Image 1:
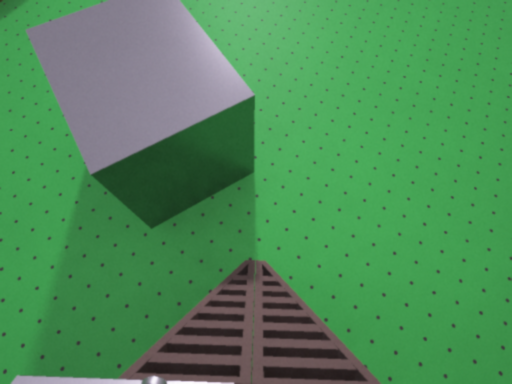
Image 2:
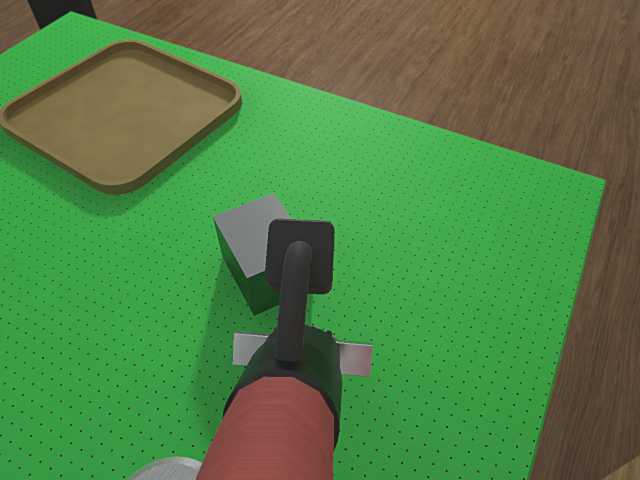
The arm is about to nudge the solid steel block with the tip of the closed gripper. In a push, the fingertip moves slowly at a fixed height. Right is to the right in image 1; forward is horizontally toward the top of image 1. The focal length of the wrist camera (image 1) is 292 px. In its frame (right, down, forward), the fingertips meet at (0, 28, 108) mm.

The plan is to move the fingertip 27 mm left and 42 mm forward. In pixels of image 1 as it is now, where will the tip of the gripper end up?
(191, 169)

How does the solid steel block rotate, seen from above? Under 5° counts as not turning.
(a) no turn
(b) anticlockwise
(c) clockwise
a
